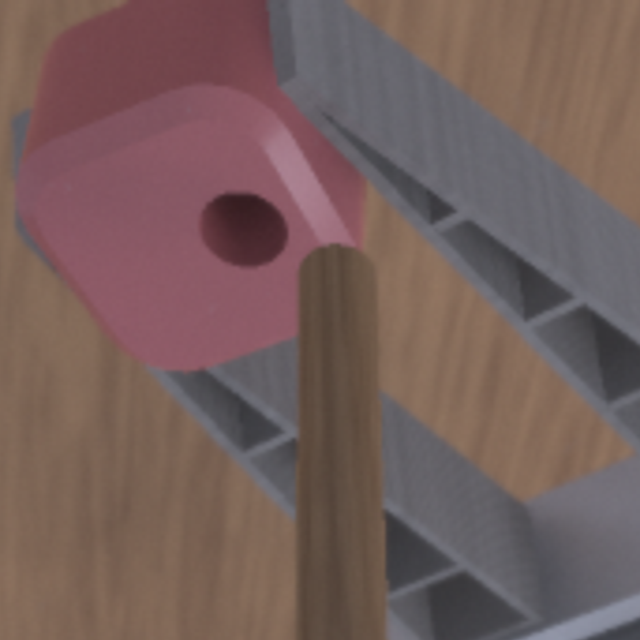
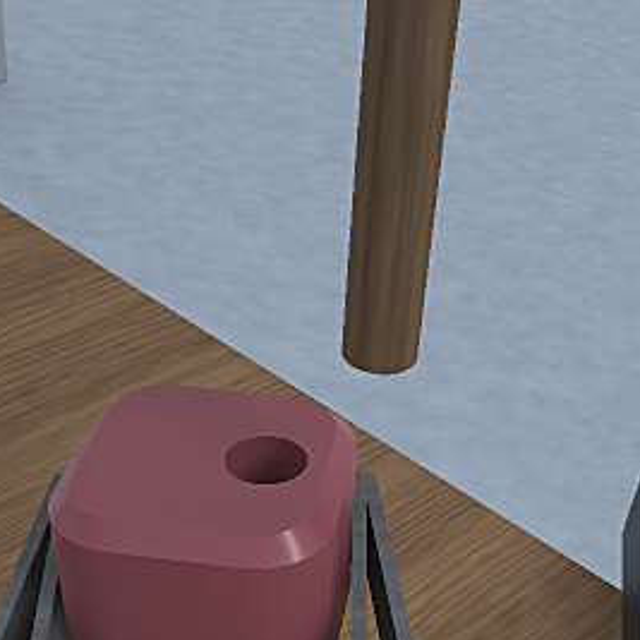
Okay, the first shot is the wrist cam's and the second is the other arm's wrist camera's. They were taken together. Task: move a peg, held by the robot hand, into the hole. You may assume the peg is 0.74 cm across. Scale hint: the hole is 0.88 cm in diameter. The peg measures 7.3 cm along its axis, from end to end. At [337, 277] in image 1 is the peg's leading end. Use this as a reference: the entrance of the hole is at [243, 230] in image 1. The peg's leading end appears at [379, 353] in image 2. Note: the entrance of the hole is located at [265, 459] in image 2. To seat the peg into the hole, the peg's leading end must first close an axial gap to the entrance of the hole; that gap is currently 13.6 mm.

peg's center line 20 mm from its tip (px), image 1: [339, 423]
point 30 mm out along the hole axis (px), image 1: [221, 438]
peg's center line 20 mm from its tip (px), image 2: [399, 150]
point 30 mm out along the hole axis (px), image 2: [260, 179]
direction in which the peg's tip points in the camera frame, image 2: [-0.08, 0.74, 0.67]
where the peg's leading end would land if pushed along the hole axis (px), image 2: [373, 469]
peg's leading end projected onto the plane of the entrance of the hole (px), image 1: [342, 187]
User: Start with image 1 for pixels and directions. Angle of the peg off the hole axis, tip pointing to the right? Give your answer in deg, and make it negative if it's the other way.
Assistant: -3
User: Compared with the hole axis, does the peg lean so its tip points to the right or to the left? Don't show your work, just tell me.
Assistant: left
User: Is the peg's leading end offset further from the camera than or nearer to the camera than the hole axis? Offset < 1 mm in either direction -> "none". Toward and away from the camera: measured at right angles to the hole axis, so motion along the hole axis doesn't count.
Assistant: nearer
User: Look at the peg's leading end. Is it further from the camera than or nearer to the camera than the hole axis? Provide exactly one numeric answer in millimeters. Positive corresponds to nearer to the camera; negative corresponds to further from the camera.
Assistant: 6.4
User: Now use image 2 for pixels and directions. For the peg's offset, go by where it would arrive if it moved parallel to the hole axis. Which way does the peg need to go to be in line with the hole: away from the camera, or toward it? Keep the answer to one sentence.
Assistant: It needs to go away from the camera.
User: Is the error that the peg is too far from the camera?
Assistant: No
